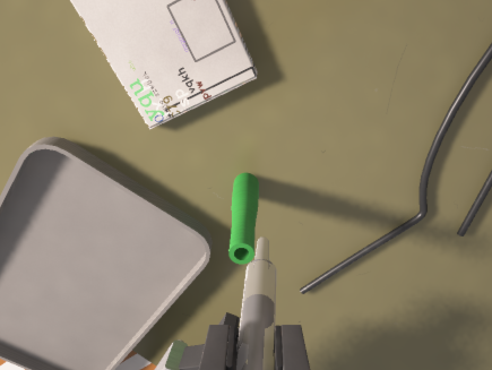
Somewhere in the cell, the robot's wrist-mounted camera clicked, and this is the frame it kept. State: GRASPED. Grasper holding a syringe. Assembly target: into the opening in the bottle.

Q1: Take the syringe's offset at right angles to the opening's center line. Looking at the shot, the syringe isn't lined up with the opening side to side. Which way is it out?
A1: Right
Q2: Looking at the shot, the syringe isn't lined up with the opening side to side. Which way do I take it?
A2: Left
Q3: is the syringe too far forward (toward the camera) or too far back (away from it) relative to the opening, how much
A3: too far forward, 13.3 mm
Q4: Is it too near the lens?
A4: Yes
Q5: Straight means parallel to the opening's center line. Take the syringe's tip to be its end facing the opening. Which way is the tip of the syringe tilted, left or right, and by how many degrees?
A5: Right, 2 degrees
